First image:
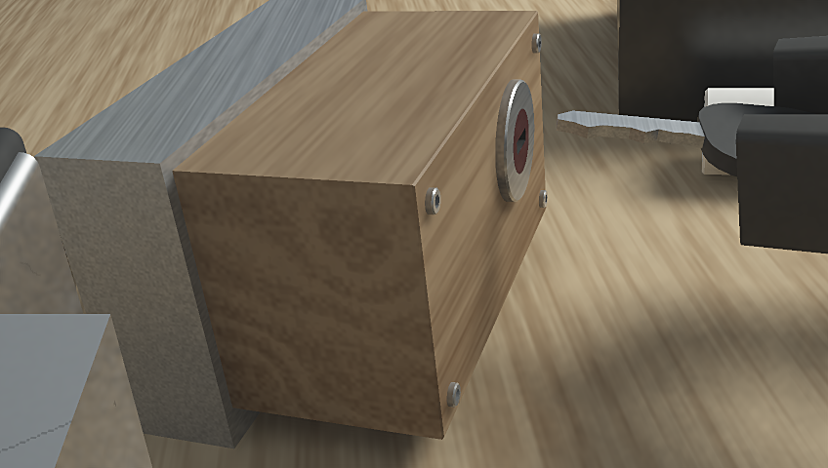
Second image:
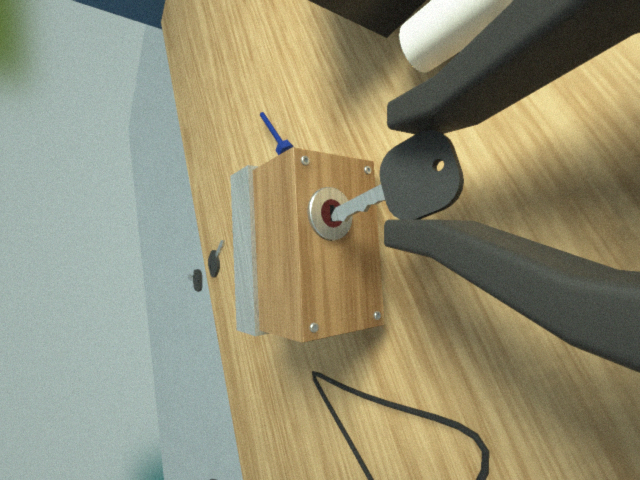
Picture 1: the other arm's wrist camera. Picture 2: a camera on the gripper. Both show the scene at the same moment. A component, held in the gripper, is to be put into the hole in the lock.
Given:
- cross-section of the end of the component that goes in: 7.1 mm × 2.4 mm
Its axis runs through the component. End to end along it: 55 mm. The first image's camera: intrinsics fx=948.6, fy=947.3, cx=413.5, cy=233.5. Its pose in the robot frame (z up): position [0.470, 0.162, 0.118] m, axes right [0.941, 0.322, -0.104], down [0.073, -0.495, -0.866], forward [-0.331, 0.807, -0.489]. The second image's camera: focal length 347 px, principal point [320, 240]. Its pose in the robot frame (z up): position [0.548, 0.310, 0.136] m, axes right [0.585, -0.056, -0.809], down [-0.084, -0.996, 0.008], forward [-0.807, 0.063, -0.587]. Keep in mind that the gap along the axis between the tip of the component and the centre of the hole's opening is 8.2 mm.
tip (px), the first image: [557, 122]
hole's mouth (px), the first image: [521, 141]
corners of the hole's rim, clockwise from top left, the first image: [525, 127], [525, 140], [517, 155], [516, 142]
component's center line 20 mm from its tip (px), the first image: [662, 132]
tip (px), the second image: [333, 218]
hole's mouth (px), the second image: [332, 213]
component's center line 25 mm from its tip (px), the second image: [380, 195]
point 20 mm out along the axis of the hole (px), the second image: [362, 206]
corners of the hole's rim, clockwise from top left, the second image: [329, 205], [334, 205], [335, 221], [330, 221]
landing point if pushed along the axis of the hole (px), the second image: [322, 221]
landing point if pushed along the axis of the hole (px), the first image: [515, 121]
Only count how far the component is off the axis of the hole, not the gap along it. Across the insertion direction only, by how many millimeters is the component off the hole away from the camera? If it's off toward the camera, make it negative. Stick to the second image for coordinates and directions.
-7 mm
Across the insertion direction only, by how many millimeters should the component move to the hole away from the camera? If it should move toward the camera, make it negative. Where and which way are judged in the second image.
+7 mm
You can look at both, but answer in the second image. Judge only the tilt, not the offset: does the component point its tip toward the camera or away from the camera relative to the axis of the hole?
toward
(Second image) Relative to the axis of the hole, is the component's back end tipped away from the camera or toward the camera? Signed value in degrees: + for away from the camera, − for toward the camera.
12.2
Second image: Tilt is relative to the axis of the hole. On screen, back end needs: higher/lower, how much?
Lower, 10.9°
